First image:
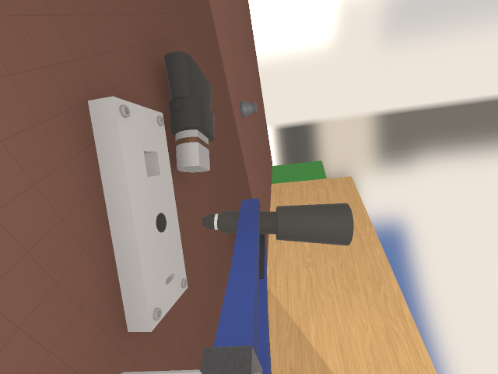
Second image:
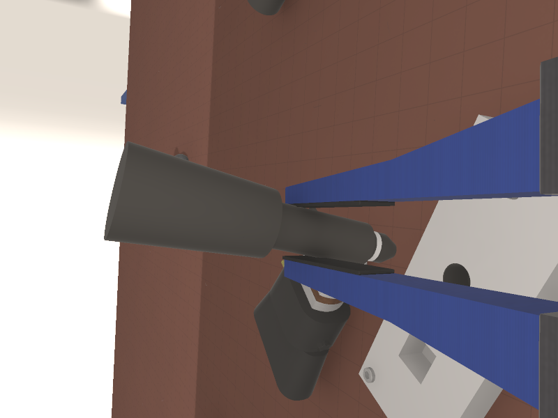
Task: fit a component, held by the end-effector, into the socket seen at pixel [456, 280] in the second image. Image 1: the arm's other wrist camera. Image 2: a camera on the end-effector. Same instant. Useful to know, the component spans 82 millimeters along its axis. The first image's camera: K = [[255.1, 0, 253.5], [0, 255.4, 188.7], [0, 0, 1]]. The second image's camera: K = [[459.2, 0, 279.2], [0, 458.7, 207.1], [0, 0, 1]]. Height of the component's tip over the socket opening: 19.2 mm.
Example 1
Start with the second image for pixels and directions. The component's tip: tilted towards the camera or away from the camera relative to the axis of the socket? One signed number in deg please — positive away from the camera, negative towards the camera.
-2

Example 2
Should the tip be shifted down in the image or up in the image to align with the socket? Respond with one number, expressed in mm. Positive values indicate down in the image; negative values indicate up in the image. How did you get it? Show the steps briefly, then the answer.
Tip at (391, 250), socket at (456, 280)
Gap along the axis ≈ 19.2 mm
Pushed straight in, it lands at (437, 250)
Its miss has a component of 30.7 px up in the image
Scale that way ≈ 3.16 px/mm
Offset = 30.7 / 3.16 = 9.7 mm
Answer: 9.7

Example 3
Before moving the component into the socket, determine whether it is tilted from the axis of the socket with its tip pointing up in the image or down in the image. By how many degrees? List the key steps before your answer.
Tip at (391, 250)
50 mm back along its center line: (241, 217)
If it were straight, that would be at (240, 250)
The difference has a component of 33.6 px up in the image
At about 3.81 px/mm, that's 33.6 / 3.81 = 8.8 mm
Its tail end leans asin(8.8 / 50) = 10° that way, so its tip points down in the image
Answer: 10° down

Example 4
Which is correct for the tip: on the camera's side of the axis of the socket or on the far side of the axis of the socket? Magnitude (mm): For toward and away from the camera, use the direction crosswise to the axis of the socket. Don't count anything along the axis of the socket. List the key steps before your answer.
The second image: tip at (391, 250), socket at (456, 280)
The first image: tip at (203, 221), socket at (161, 222)
Let g be the gap along the axis, d the offset away from the second image's camera, and s the offset downward in the second image
s ≈ -9.7 mm
In the second image it looks 17.7 mm out along the axis: 0.67 g + 0.74 d + 0.03 s = 17.7
In the first image it looks 1.1 mm across the axis (down is positive): -0.76 d - 0.65 s = 1.1
Solving: g = 19.3 mm, d = 6.8 mm
Answer: 6.8 mm to the far side

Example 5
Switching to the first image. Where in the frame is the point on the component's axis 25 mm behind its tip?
(246, 222)

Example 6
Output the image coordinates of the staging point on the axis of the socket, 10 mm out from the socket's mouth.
(178, 221)

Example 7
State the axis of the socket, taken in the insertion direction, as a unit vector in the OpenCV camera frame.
[-0.98, 0.09, 0.17]

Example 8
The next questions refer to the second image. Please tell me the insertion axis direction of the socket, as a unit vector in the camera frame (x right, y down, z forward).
[0.89, 0.04, 0.45]

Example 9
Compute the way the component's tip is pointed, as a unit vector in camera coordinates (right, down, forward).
[0.89, 0.21, 0.40]

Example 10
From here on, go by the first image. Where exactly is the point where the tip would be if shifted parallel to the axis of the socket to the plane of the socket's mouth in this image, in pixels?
(172, 223)
